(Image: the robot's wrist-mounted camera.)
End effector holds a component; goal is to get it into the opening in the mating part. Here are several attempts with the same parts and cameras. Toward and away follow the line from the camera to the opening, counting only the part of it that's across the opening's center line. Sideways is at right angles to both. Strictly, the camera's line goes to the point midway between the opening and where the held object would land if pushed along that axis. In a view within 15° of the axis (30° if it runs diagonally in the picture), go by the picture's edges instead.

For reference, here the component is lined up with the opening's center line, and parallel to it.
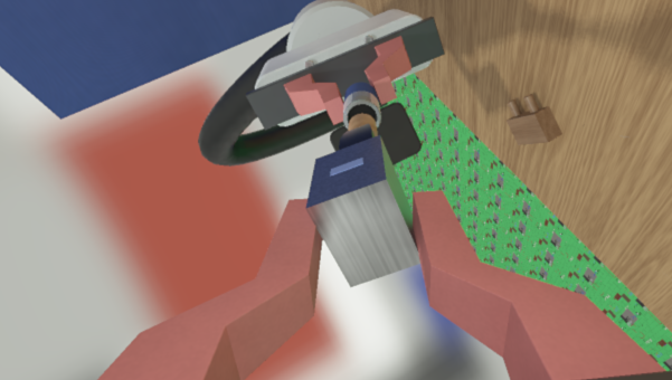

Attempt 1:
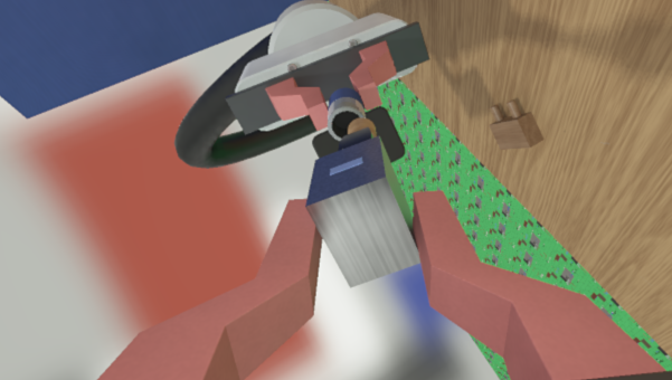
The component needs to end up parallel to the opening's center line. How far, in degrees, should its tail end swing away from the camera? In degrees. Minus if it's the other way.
2
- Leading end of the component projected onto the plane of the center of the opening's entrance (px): (361, 125)

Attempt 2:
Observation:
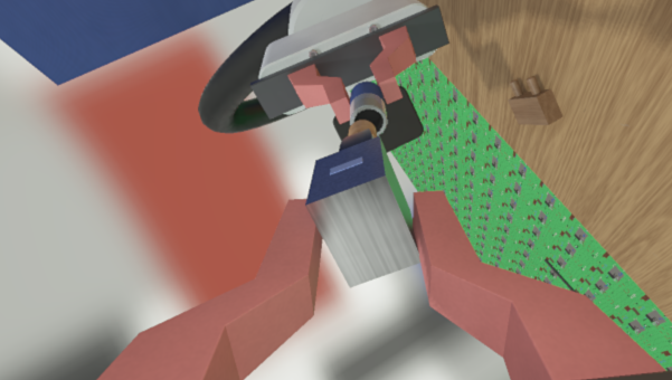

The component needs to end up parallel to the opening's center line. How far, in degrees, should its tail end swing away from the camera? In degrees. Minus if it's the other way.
9
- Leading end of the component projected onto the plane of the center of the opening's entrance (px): (362, 121)

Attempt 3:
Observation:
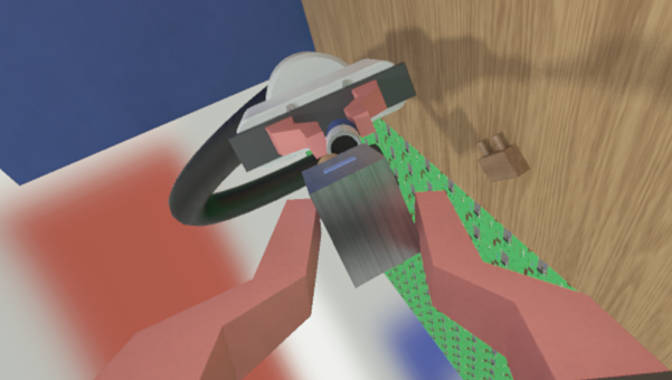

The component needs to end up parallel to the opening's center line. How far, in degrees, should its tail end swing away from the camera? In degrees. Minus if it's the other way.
7
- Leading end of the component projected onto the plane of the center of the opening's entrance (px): (330, 154)

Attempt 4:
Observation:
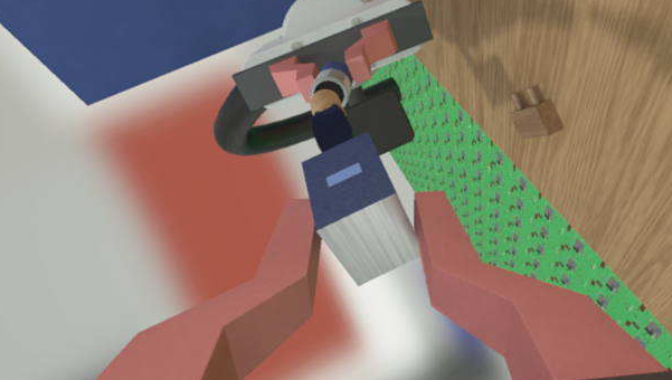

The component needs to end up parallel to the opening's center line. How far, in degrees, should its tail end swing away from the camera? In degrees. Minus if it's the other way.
-3
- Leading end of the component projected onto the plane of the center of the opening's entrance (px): (328, 89)

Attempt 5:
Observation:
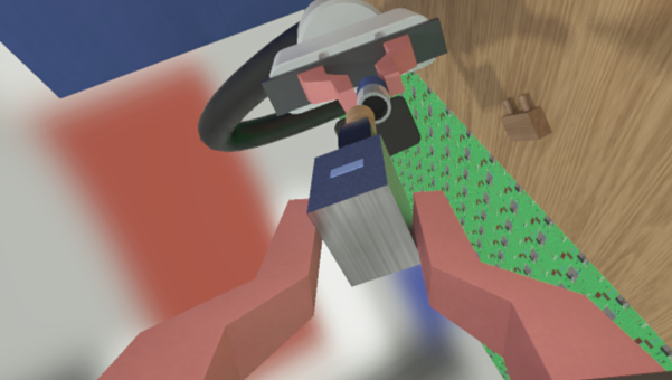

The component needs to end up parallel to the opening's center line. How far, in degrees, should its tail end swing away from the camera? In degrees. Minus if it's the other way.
-3
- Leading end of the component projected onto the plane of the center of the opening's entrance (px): (359, 94)

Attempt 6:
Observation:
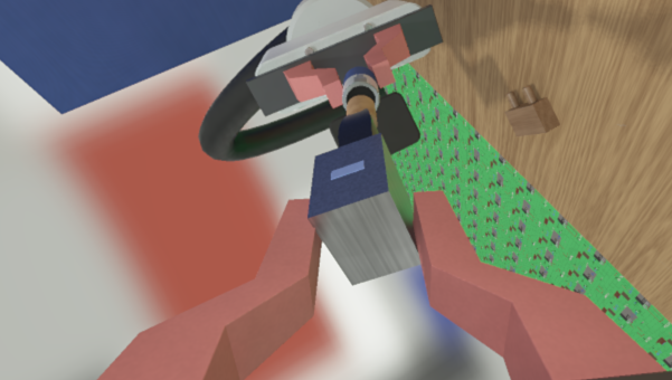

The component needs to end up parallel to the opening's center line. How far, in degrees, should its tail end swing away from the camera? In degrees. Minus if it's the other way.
-8
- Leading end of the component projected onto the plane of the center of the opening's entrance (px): (360, 95)

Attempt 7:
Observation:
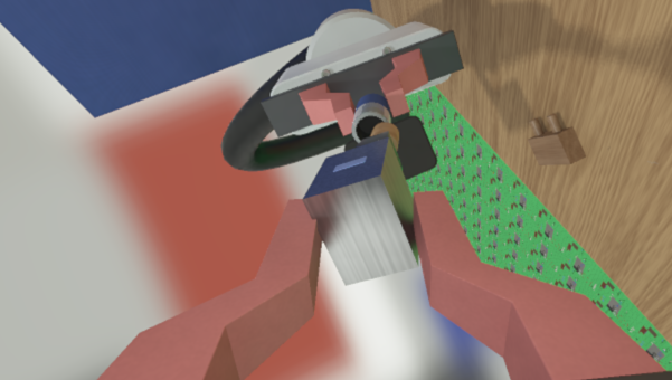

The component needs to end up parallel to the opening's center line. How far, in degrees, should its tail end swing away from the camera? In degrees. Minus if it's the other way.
2
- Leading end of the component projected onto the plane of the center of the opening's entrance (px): (386, 133)
